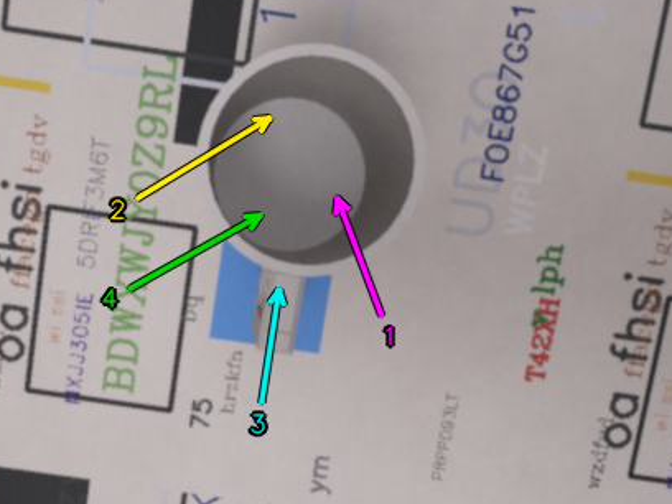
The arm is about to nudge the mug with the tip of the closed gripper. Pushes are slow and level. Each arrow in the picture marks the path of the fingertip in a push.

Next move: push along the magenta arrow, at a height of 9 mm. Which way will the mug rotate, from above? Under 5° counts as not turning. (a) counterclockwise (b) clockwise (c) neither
a

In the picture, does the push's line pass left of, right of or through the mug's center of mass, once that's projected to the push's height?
Right of it

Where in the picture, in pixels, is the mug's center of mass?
(293, 188)

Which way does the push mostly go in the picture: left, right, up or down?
up
